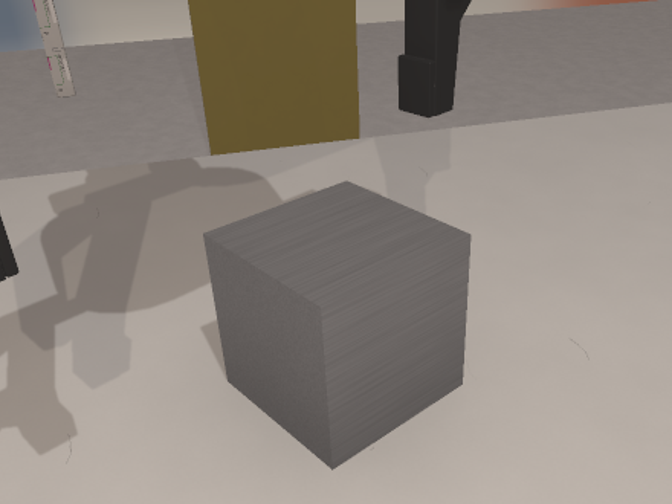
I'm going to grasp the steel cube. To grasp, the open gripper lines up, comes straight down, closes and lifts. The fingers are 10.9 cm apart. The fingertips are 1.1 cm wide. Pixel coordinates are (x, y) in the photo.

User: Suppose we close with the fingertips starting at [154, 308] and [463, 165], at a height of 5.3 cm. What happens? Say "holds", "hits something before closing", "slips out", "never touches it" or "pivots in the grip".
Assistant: never touches it
